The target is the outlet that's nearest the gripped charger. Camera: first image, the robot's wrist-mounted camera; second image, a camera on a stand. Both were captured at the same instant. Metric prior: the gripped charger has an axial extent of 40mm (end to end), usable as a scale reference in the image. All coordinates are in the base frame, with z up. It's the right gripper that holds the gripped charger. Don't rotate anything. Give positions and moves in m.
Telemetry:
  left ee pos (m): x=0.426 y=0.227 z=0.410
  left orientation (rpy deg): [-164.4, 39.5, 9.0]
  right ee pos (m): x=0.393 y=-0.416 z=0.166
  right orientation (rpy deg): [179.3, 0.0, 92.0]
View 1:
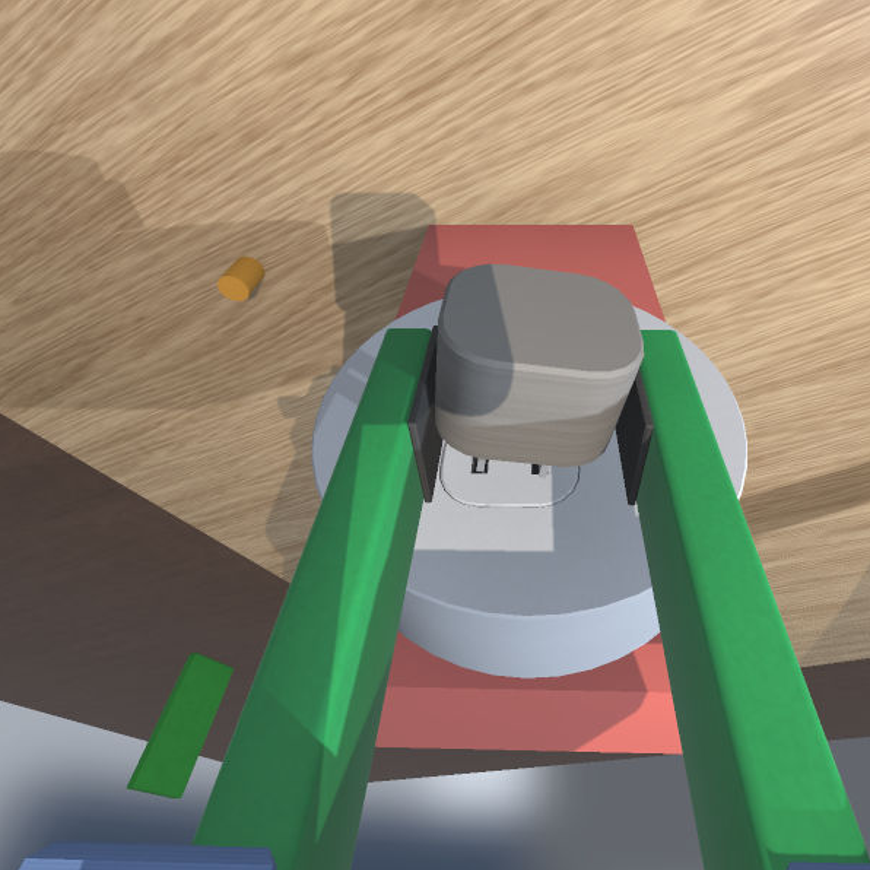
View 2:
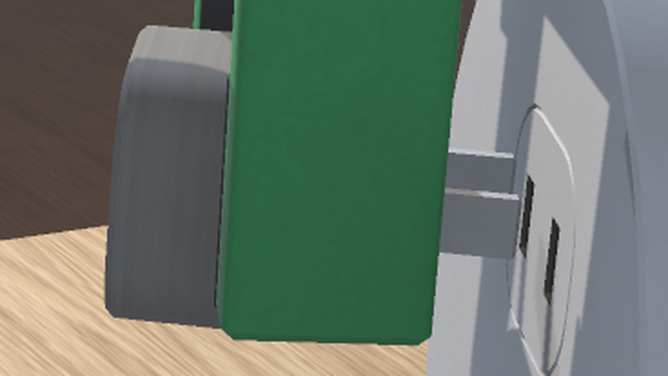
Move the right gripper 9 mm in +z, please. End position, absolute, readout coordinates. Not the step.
x=0.393 y=-0.416 z=0.175
